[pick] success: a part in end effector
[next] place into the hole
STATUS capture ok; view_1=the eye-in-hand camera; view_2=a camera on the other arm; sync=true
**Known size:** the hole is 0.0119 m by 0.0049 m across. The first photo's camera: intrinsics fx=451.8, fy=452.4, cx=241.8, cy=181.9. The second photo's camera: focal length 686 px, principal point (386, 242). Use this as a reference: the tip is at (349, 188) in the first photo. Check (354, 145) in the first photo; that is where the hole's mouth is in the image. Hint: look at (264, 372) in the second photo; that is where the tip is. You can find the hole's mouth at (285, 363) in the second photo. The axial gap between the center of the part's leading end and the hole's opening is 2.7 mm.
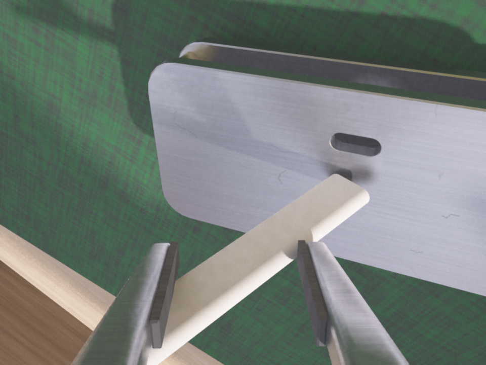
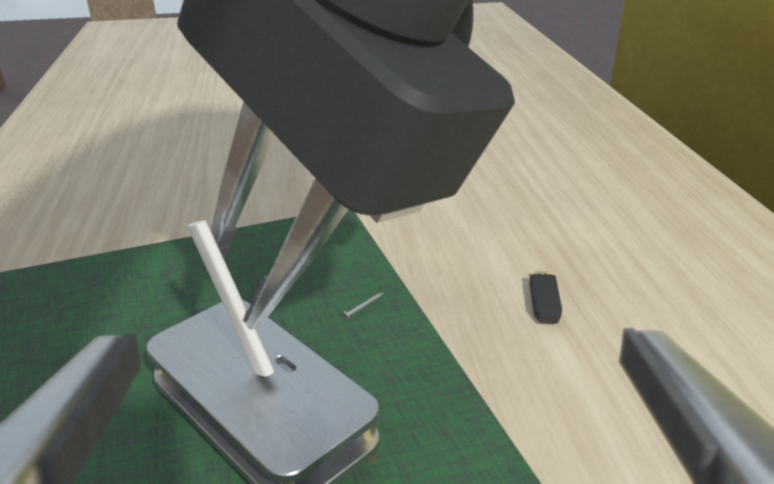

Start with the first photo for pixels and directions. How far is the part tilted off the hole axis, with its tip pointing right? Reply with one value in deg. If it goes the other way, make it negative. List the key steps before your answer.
Tip at (349, 188)
50 mm back along its center line: (185, 307)
If it were straight, that would be at (289, 361)
The difference has a component of 121.8 px left
At about 5.68 px/mm, that's 121.8 / 5.68 = 21.4 mm
Its back end leans asin(21.4 / 50) = 25° that way, so its tip points right
=> 25
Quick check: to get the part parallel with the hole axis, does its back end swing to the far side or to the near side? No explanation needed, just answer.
near side
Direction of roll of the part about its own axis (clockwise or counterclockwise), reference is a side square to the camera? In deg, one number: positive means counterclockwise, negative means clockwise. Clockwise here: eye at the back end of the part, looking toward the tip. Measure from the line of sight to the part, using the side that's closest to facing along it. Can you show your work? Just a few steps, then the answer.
Across its tip, its midline runs from (331, 178) to (369, 199)
Square to the camera, that would run from (335, 169) to (364, 207)
So it's rolled about 34° counterclockwise
=> 34
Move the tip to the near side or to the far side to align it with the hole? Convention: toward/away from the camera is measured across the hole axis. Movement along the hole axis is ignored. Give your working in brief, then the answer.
The first photo: tip at (349, 188), hole at (354, 145)
The second photo: tip at (264, 372), hole at (285, 363)
Let g be the gap along the axis, d the offset away from the first photo's camera, and s the offset to the right in the first photo
s ≈ 2.3 mm
In the first photo it looks 10.4 mm out along the axis: 0.52 g + 0.86 d - 0.02 s = 10.4
In the second photo it looks -2.2 mm out along the axis: 0.75 g - 0.27 d - 0.61 s = -2.2
Solving: g = 2.7 mm, d = 10.5 mm
=> near side
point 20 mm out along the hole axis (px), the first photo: (336, 193)
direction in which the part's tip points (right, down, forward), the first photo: [0.74, -0.44, 0.50]
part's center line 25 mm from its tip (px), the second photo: (239, 318)
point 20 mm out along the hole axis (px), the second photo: (281, 326)
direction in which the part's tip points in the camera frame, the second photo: [0.35, 0.91, 0.24]
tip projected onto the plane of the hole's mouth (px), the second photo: (265, 377)
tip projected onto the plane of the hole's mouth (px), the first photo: (351, 182)
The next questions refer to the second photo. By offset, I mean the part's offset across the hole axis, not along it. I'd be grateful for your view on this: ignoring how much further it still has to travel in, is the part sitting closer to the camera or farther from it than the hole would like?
closer
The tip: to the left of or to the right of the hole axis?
left
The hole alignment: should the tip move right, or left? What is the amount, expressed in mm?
8.8 mm right
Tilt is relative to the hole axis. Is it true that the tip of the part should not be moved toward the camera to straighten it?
Yes
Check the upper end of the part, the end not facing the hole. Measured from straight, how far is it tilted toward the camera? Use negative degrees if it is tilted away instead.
-21°
